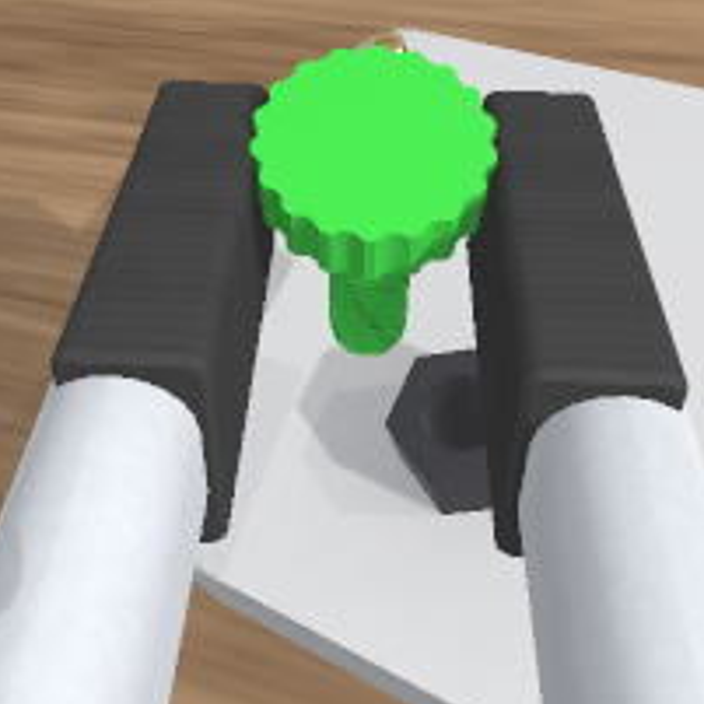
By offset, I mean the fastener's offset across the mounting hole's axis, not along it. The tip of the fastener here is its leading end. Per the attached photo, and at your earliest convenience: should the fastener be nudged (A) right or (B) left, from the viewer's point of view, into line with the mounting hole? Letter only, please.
A
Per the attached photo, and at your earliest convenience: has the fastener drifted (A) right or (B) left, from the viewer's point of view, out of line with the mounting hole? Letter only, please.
B
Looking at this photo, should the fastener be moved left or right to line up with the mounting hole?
It should be moved right.
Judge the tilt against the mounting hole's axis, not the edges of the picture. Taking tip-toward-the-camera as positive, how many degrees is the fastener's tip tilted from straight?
-4 degrees
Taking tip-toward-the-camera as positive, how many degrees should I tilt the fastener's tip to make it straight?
4 degrees
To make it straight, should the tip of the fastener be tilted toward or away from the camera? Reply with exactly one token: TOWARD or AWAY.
TOWARD
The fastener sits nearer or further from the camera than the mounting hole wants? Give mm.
Further, 8.9 mm.
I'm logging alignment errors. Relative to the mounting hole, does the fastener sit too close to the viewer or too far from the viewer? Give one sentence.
It sits too far from the viewer.
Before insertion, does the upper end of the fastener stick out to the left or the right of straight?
right
